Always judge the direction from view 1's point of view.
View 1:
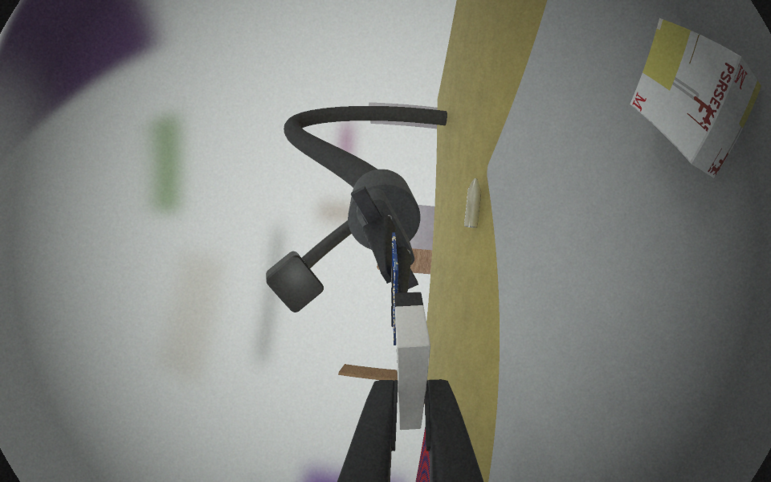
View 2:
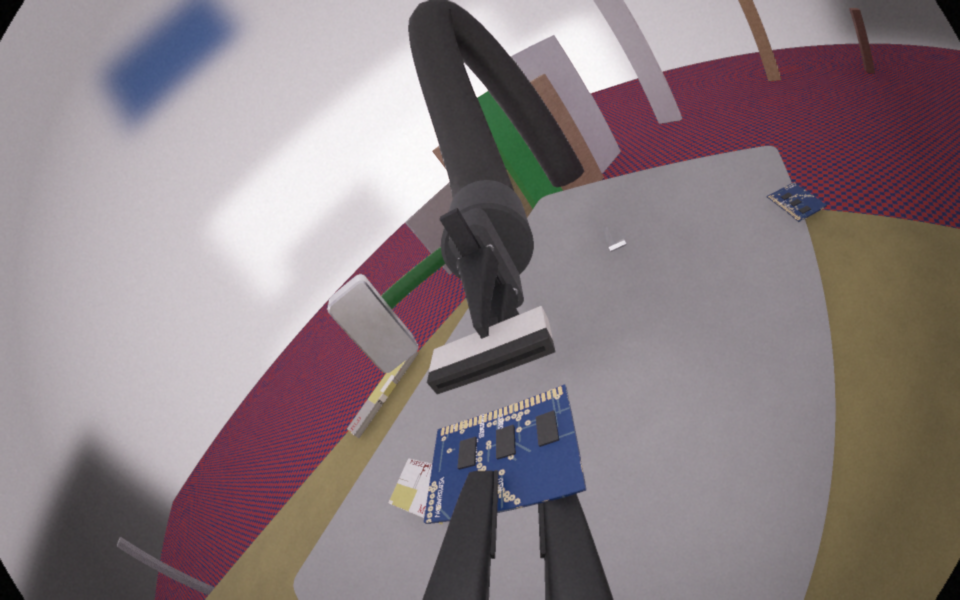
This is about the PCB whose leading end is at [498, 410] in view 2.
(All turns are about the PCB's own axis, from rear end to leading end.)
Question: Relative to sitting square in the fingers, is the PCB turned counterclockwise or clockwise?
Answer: clockwise
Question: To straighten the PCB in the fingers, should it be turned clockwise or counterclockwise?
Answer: counterclockwise
